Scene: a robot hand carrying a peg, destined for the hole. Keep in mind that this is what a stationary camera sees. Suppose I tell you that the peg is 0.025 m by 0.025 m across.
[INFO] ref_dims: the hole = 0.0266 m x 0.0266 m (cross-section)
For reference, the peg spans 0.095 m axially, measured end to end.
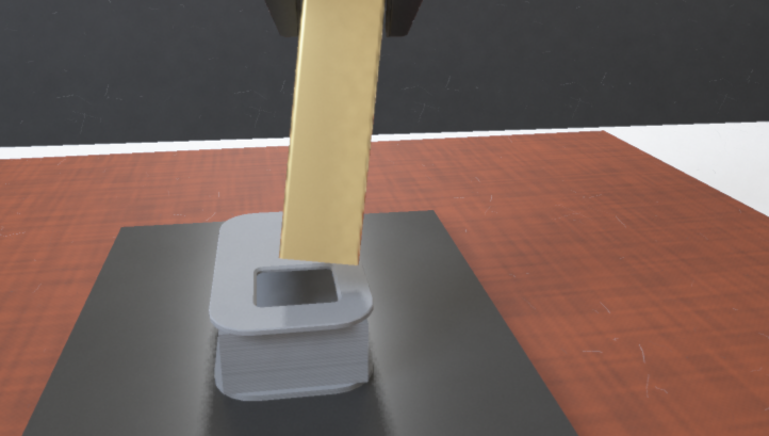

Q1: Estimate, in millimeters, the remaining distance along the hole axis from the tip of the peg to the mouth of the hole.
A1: 13 mm
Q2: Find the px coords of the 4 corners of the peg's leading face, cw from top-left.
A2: [283, 244], [355, 251], [359, 265], [278, 258]
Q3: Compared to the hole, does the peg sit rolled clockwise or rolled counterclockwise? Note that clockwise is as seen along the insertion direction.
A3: clockwise
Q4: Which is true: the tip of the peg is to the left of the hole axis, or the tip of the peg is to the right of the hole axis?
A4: right
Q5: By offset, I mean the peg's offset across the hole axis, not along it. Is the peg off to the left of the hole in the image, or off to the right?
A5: It's off to the right.
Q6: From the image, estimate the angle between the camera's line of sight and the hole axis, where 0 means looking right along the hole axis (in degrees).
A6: 62
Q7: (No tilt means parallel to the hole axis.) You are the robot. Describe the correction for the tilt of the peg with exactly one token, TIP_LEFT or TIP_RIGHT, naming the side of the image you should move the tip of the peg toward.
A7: TIP_RIGHT
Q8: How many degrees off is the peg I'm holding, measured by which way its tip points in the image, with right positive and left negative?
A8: -7°
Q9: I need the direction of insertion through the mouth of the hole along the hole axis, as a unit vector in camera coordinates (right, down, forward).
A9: [0.00, 0.94, 0.35]
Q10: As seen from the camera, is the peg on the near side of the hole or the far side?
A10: near
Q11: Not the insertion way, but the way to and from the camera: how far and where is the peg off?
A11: 5 mm too close to the camera
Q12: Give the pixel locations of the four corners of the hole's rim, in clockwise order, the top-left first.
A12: [256, 268], [331, 263], [339, 300], [256, 306]
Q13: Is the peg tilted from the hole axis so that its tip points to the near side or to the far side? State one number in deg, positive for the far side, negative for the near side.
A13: -15
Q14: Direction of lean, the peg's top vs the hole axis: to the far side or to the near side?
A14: far side
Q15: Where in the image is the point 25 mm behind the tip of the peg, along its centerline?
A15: [326, 178]
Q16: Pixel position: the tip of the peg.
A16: [319, 254]
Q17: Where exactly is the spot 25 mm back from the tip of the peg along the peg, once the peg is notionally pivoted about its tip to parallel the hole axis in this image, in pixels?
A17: [317, 182]
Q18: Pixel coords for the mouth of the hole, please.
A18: [296, 283]
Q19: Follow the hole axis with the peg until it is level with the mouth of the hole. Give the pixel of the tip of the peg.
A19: [320, 289]
